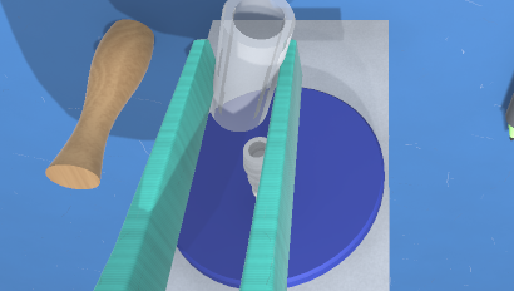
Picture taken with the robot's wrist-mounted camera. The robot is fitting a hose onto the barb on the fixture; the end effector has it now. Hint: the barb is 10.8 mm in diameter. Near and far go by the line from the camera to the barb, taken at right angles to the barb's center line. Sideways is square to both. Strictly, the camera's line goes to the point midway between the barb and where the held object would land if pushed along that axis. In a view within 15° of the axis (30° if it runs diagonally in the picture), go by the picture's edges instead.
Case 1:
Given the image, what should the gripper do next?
Swing the hose's rear end 13° left and 15° to the far side, pivoting on its leading end. Move the hose 1.2 mm right and 6.5 mm to the near side. Then slide it straight on.
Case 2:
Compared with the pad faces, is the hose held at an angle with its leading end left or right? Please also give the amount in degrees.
18° left
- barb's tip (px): [257, 149]
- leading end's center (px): [239, 106]
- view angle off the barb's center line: 34°
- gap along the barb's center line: 13.6 mm
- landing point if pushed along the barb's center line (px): [248, 133]
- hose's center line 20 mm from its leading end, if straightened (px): [224, 59]
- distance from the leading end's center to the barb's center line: 6.6 mm
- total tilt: 20°
